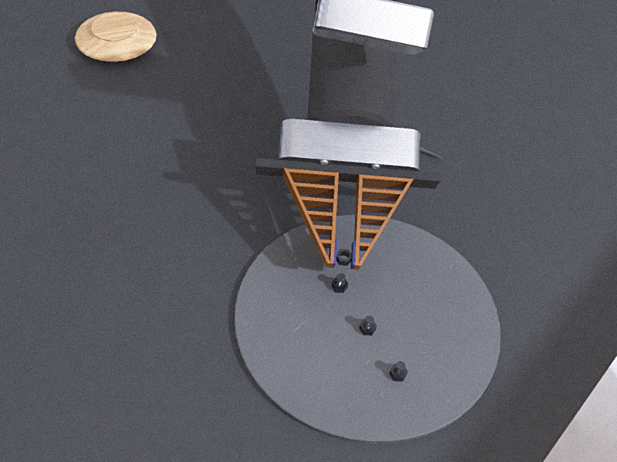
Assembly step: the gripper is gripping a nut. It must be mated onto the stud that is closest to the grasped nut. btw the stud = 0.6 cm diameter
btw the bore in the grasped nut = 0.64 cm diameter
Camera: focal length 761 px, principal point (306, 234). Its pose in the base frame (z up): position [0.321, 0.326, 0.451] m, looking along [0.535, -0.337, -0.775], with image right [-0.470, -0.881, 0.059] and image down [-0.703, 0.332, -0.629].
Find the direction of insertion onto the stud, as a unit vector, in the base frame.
[0.00, 0.00, -1.00]
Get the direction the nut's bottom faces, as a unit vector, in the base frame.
[0.05, 0.01, -1.00]
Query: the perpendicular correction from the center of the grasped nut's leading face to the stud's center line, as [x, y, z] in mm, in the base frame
[-2.2, 1.2, 0.0]
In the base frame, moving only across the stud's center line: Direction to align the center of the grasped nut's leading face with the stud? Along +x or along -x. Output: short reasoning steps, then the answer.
Move right ≈ 0.4 mm, along [-0.60, -0.80, 0.00]
Move to the far side ≈ -2.5 mm, along [0.80, -0.60, 0.00]
x: 0.4 × -0.6 + -2.5 × 0.8 = -2.2 mm
Answer: -x
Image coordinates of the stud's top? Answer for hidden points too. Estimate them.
(341, 276)
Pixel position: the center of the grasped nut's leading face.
(343, 259)
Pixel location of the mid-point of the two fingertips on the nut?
(343, 266)
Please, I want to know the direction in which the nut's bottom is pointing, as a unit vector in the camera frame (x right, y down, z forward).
[-0.09, 0.60, 0.80]
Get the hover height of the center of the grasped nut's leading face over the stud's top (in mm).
15.5 mm
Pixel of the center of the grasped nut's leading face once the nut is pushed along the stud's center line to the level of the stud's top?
(341, 273)
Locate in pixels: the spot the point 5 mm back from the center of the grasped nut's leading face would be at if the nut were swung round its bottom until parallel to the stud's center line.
(344, 254)
